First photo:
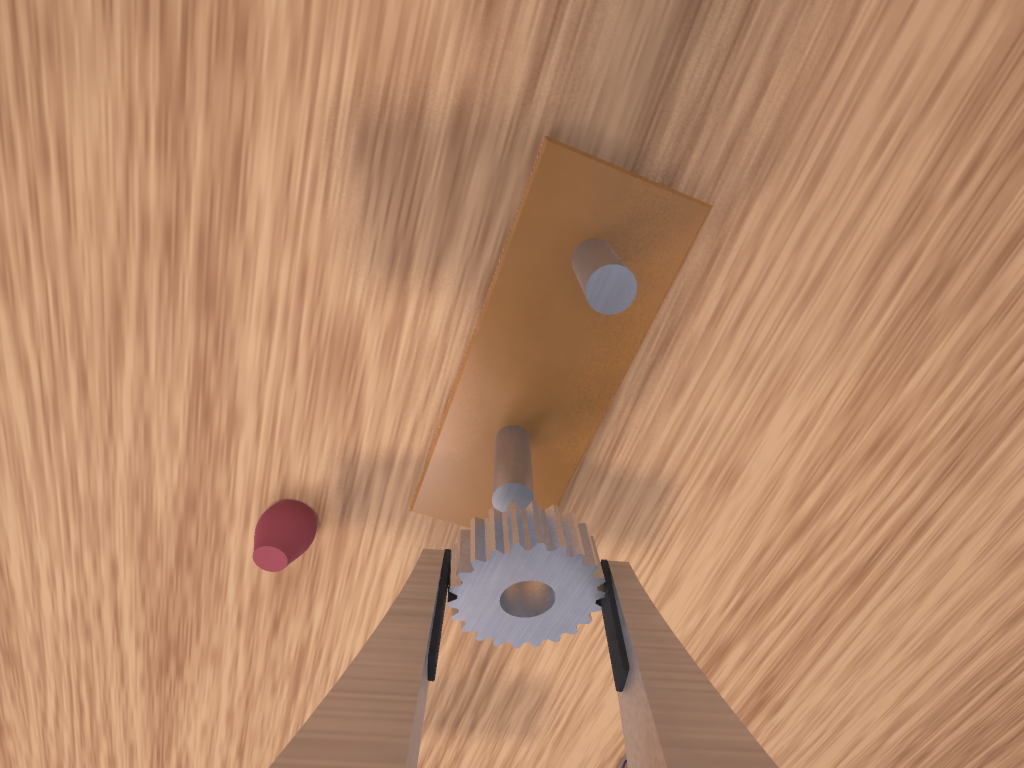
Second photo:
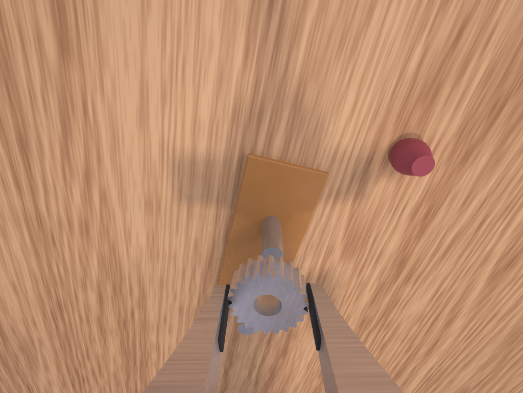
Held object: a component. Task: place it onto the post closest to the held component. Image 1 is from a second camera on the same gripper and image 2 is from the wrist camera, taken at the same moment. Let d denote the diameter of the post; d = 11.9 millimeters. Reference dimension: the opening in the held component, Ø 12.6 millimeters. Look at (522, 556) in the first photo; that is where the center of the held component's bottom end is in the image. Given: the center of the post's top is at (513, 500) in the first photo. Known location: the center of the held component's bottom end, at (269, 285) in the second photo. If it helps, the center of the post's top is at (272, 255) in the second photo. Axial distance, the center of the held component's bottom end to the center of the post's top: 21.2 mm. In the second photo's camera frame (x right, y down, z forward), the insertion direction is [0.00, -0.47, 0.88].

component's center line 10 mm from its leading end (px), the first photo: (526, 590)
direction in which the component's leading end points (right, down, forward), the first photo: [-0.07, -0.50, 0.86]
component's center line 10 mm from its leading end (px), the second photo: (267, 301)
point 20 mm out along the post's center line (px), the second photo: (273, 283)
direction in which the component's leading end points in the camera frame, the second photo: [0.08, -0.41, 0.91]
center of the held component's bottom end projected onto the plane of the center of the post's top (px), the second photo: (268, 255)
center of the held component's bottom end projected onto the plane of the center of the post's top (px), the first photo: (521, 500)
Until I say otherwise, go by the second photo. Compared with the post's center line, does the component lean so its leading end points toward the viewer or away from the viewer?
away
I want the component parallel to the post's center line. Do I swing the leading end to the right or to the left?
left
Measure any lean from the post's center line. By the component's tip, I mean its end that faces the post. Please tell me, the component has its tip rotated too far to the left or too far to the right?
Too far to the right.
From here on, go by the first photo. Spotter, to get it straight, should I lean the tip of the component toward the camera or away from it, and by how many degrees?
Away from the camera, 4°
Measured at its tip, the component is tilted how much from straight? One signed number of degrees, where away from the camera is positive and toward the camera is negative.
-4°
